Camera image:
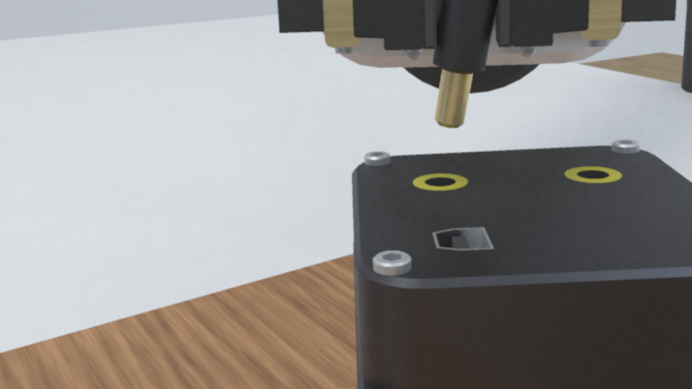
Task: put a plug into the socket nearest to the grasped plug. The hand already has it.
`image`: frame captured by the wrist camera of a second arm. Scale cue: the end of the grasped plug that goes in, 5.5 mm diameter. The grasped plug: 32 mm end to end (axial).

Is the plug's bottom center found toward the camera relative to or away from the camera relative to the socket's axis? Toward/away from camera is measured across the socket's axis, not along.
Toward
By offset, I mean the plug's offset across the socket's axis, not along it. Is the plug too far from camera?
No
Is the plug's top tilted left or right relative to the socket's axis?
Right
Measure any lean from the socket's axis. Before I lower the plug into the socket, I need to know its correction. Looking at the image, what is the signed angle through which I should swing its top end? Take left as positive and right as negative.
10°
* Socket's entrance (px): (440, 181)
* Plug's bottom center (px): (448, 125)
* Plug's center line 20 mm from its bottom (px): (467, 15)
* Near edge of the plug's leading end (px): (448, 127)
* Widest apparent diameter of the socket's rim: 31 px
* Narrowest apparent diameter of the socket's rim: 9 px
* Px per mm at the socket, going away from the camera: 1.6
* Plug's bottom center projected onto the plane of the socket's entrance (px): (448, 186)
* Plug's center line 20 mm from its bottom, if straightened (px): (447, 14)
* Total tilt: 10 degrees
